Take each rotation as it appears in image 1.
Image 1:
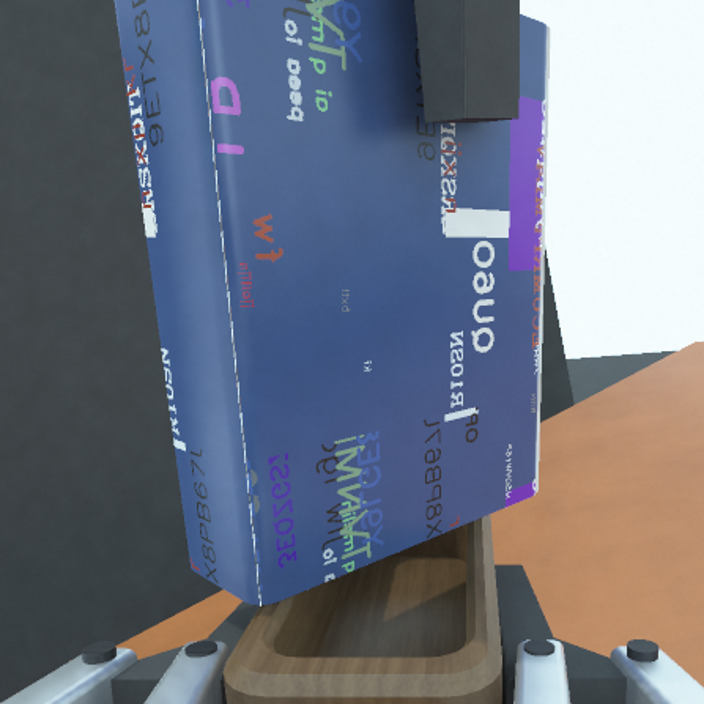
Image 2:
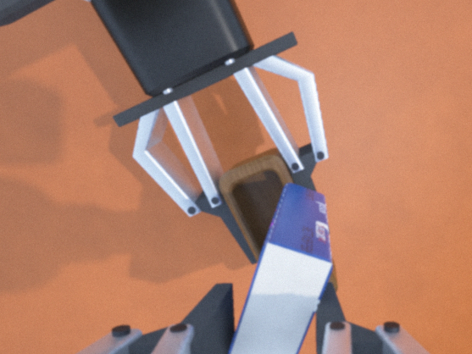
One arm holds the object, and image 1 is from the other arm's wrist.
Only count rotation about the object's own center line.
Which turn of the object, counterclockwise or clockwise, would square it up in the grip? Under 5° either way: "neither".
counterclockwise
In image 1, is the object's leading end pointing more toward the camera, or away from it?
away
